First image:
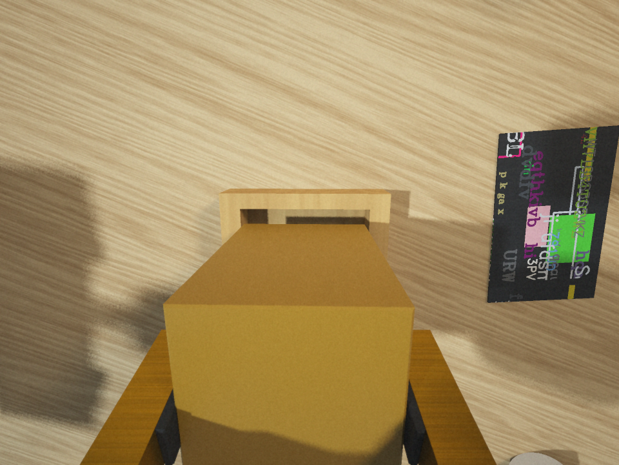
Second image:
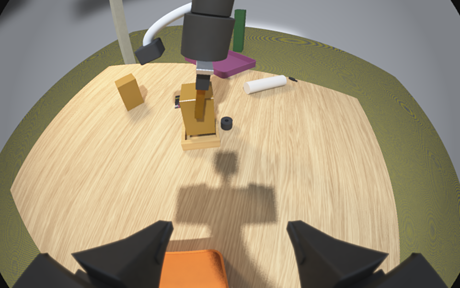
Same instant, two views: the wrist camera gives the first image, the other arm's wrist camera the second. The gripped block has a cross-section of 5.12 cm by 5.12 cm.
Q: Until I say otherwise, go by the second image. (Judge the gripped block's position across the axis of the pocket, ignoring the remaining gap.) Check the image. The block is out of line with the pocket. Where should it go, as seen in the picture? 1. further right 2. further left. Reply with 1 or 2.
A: 2
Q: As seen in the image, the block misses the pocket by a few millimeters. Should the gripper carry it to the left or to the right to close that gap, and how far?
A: To the left, 2 mm
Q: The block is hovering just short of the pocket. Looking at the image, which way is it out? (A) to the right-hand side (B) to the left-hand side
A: A
